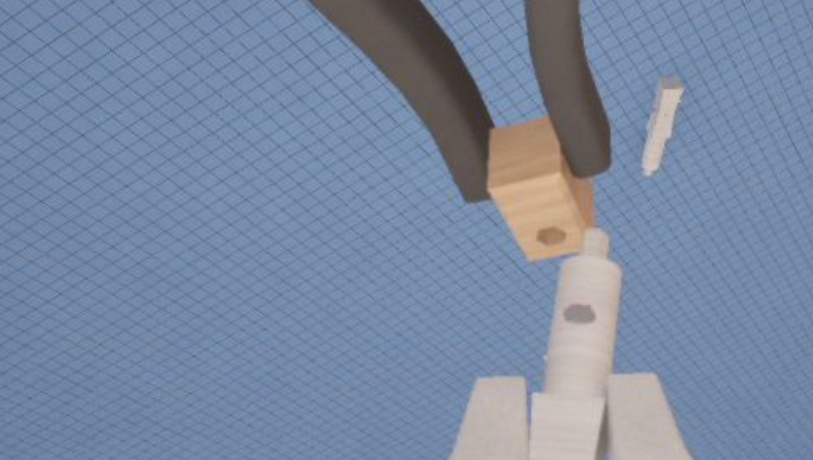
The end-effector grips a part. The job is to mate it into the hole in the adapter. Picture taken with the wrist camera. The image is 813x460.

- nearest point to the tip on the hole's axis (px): (551, 246)

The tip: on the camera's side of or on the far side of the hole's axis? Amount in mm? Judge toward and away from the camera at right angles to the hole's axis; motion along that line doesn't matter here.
camera's side, 3 mm

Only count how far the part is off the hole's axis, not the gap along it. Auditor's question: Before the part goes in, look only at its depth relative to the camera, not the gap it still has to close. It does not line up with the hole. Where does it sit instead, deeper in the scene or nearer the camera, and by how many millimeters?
Nearer the camera, 3 mm
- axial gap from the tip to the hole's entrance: 2 mm
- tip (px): (595, 233)
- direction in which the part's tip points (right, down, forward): [0.15, -0.79, 0.60]

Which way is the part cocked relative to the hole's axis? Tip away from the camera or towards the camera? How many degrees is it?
towards, 7°

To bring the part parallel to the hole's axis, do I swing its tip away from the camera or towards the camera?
away
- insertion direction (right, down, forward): [0.00, -0.71, 0.71]

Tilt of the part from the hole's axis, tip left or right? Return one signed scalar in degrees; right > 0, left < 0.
9

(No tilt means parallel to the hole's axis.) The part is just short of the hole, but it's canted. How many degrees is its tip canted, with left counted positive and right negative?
-9°

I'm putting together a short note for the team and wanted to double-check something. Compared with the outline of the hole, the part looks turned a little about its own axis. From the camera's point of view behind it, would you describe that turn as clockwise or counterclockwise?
Clockwise

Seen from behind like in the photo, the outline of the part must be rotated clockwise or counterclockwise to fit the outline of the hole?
counterclockwise
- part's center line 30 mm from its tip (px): (574, 394)
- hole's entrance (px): (551, 236)

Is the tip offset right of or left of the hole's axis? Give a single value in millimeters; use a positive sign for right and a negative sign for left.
8

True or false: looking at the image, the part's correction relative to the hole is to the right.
False
